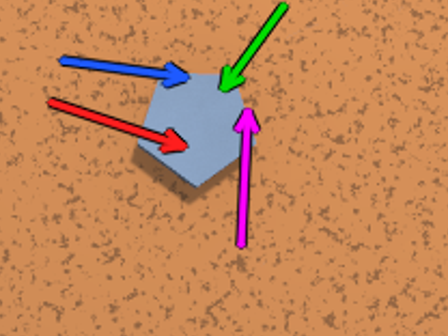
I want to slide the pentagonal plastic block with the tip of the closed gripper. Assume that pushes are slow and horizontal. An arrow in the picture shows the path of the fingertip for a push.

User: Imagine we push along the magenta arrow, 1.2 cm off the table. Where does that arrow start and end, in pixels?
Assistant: From [241, 244] to [247, 112]

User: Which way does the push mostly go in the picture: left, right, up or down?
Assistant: up

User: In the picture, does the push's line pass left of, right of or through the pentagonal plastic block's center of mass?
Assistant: Right of it

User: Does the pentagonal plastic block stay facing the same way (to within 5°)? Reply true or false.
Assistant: false
